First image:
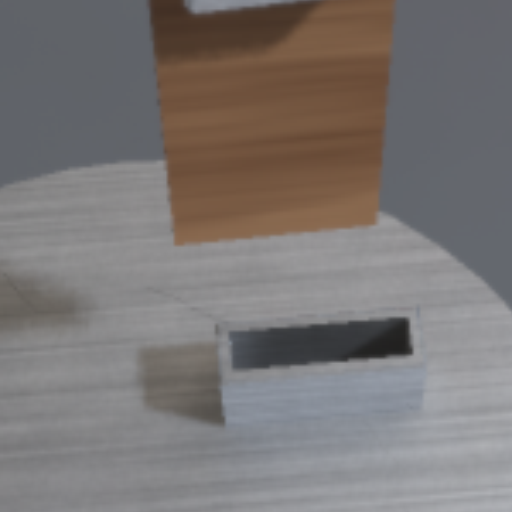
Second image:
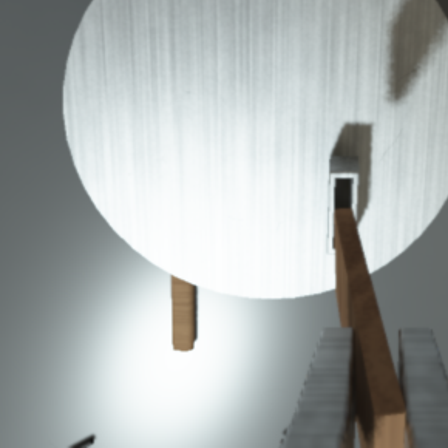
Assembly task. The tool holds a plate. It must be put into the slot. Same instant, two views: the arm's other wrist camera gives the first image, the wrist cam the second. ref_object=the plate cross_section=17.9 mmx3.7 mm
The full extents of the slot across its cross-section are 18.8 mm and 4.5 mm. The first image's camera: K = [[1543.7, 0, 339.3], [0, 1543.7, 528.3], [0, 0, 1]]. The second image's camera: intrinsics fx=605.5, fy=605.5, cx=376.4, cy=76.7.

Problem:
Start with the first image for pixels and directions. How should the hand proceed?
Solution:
Tilt the plate's rear end 6 deg towards the camera, pivoting on its tip. Turn it 3 deg clockwise, as seen from its rear end. Move the plate 4 mm right. Then guide it straight in.
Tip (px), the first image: (273, 220)
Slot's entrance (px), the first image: (320, 343)
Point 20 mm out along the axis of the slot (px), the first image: (320, 241)
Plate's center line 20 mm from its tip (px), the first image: (271, 56)
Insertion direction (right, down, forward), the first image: [-0.01, 0.36, 0.93]
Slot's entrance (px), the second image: (342, 214)
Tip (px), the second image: (343, 249)
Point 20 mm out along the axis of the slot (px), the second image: (342, 257)
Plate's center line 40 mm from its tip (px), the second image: (375, 404)
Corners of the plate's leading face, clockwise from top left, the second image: (333, 208), (352, 207), (352, 287), (334, 289)
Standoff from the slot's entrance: 24 mm
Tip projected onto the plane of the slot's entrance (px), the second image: (343, 198)
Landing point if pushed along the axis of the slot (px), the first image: (280, 347)
